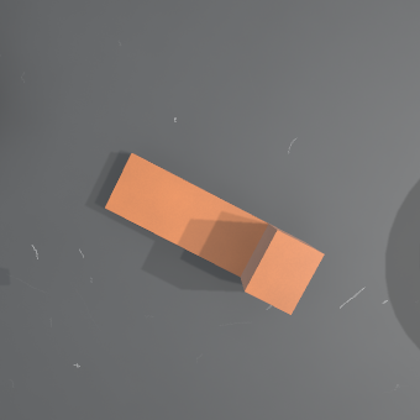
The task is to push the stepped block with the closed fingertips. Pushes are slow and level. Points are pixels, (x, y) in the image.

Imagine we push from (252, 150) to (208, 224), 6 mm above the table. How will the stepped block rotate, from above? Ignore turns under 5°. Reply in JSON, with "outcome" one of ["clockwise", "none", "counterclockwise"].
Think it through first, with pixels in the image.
In the image, it goes mostly down.
The center of mass is at (236, 242).
The push's line passes left of the center of mass.
Pushing down, left of the center of mass, turns it counterclockwise.
Answer: {"outcome": "counterclockwise"}
